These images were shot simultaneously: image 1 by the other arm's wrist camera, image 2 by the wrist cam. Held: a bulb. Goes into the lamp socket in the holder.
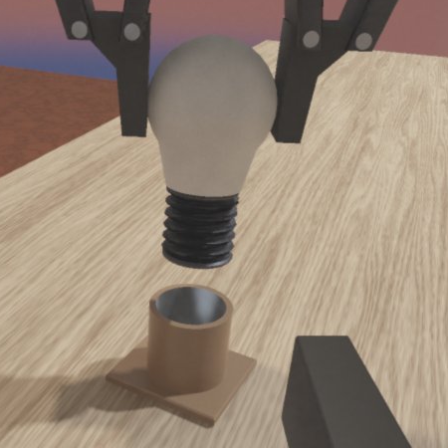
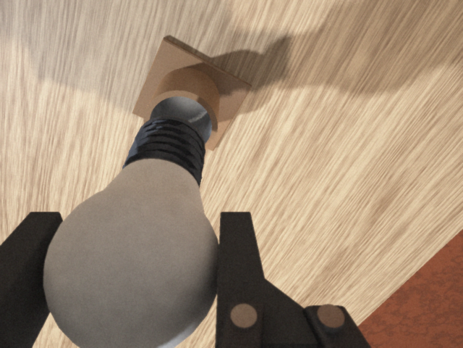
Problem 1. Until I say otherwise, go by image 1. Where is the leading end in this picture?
(196, 256)
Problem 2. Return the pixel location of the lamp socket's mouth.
(191, 304)
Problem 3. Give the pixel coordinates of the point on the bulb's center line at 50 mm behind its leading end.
(210, 114)
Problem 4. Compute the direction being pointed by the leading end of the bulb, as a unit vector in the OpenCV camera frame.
[-0.06, 0.92, 0.39]
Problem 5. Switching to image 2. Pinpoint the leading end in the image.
(171, 143)
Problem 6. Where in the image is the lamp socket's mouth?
(180, 126)
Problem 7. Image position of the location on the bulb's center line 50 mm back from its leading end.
(141, 255)
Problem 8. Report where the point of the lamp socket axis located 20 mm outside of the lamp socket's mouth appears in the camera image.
(174, 149)
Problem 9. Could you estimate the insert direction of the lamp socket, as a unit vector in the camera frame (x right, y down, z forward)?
[0.00, -0.56, 0.83]
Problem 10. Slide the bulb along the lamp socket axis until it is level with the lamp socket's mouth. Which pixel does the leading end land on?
(179, 116)
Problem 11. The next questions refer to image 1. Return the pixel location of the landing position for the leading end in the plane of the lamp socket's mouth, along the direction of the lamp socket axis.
(191, 311)
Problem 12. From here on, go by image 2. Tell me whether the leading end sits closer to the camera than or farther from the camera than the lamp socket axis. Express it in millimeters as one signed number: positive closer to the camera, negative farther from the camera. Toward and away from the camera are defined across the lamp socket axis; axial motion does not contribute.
4
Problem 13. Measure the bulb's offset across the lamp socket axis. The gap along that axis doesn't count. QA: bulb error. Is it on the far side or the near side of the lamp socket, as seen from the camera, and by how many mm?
Near side, 4 mm
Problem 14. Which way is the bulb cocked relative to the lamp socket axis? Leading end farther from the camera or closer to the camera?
Closer
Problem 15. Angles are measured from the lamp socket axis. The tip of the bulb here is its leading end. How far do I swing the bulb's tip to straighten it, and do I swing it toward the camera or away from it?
6°, away from the camera
